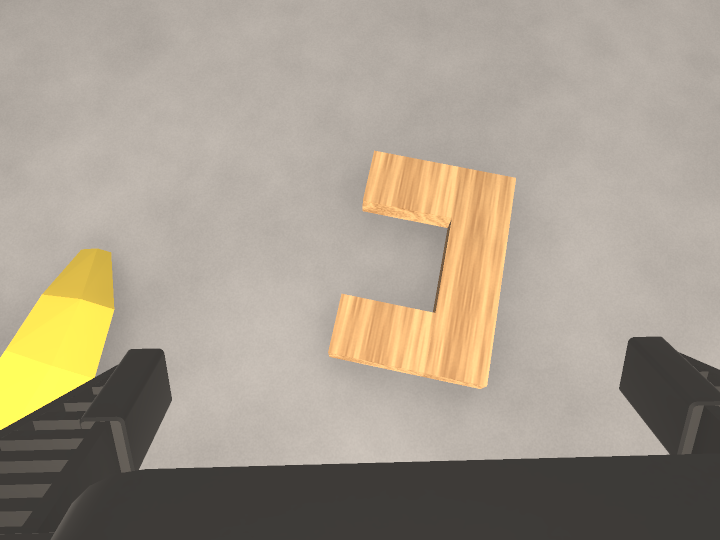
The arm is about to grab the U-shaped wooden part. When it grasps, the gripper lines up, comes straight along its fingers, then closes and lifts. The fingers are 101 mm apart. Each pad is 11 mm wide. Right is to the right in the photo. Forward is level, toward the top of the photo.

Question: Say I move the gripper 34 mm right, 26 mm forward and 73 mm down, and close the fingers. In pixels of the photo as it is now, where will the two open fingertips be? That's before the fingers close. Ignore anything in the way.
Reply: (335, 327) and (615, 320)

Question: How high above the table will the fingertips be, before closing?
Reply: 9 mm

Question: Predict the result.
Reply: A finger hits the U-shaped wooden part on the way in.

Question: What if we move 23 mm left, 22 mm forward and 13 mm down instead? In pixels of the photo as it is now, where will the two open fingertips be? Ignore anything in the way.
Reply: (101, 294) and (497, 285)
